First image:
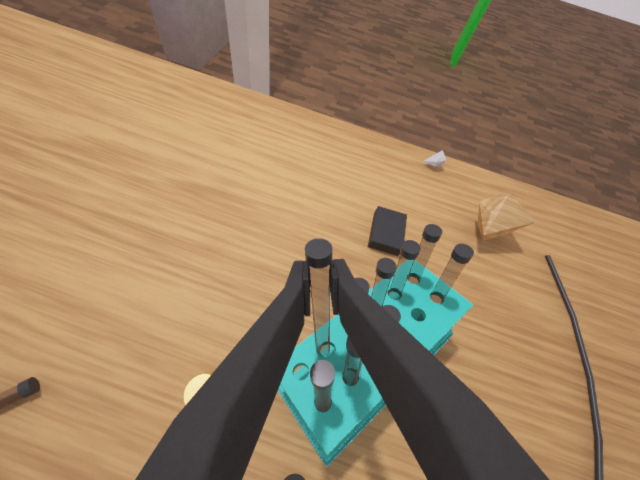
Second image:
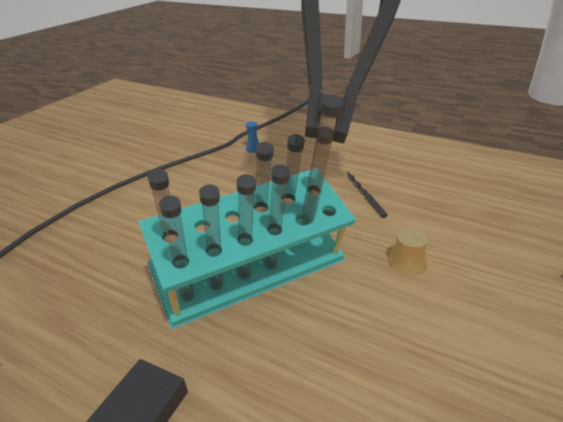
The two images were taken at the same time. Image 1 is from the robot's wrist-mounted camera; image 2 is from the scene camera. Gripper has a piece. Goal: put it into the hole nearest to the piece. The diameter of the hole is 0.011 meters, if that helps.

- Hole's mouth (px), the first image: (327, 349)
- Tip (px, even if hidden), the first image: (322, 349)
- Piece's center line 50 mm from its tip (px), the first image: (321, 312)
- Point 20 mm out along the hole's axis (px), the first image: (327, 337)
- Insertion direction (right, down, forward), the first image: [0.01, 0.66, 0.75]
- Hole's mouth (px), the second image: (302, 219)
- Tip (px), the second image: (307, 218)
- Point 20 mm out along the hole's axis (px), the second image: (306, 201)
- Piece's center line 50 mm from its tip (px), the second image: (317, 170)
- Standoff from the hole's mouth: 1 mm
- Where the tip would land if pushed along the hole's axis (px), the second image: (307, 219)
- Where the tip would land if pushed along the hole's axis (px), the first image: (322, 350)

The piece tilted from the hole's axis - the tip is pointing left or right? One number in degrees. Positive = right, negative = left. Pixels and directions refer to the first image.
1

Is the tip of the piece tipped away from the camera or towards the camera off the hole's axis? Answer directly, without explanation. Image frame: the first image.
Towards
